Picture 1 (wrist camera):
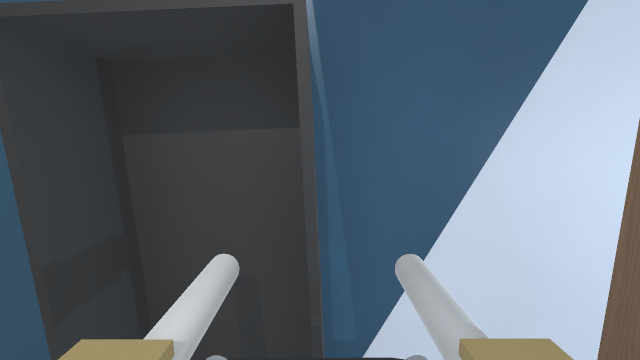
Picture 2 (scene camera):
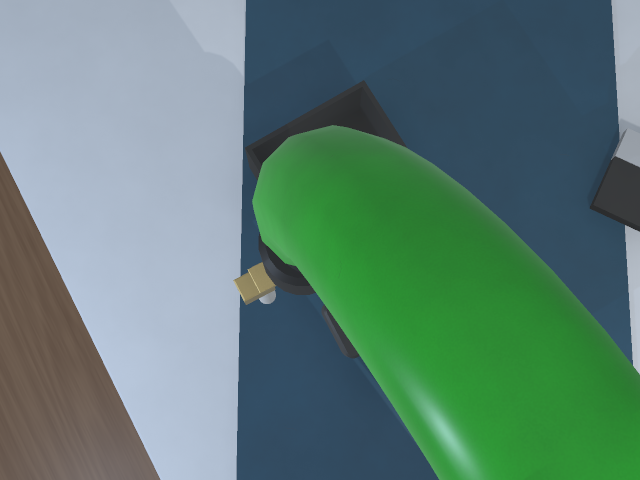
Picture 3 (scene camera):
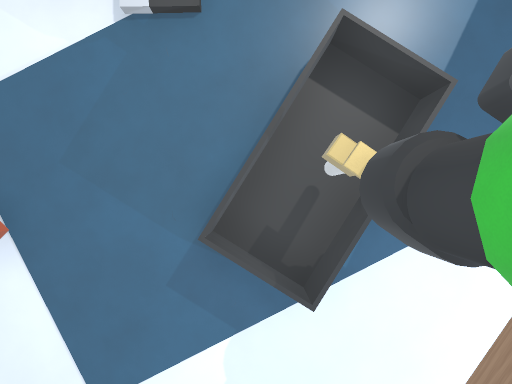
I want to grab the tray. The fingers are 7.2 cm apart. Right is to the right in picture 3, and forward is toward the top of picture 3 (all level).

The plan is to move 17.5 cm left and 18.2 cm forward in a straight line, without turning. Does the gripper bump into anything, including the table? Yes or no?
Yes
